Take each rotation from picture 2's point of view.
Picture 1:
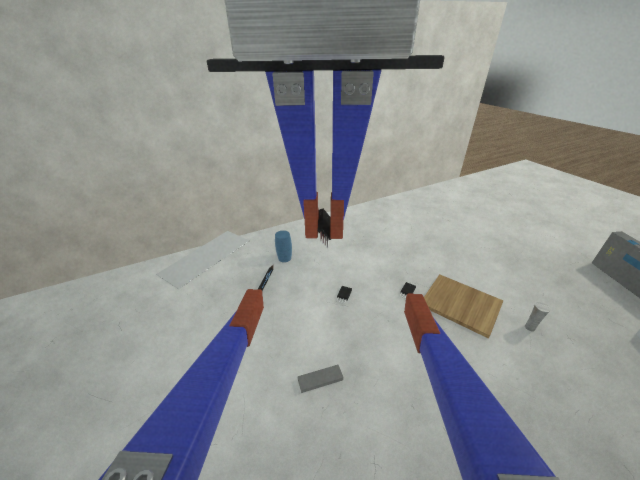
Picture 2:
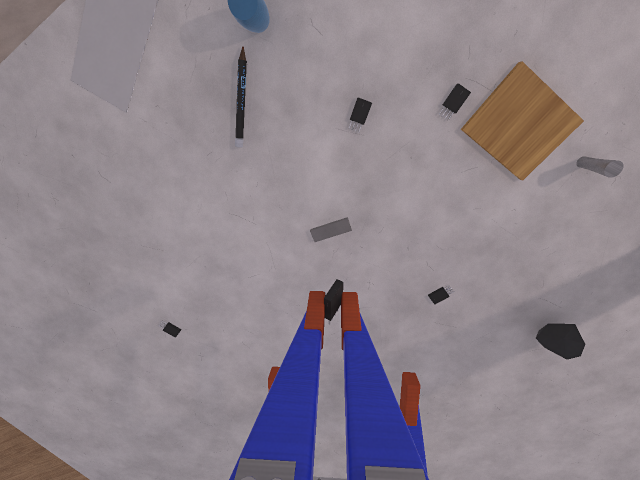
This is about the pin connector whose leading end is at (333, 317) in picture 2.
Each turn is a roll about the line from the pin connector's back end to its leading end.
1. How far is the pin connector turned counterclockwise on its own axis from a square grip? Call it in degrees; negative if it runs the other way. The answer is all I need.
-27.5

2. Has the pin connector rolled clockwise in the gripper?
yes
